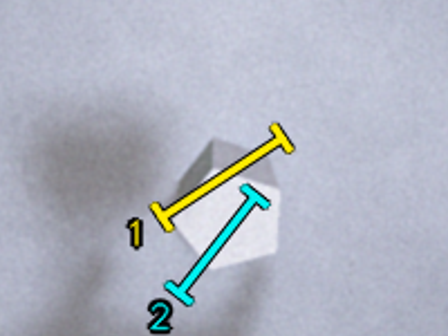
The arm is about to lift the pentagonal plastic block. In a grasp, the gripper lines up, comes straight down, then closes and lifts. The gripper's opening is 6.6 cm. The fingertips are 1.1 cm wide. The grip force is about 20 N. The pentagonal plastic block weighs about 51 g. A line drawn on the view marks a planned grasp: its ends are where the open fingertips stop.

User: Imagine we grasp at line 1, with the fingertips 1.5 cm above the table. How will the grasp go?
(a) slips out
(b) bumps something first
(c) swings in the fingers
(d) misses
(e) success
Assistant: e
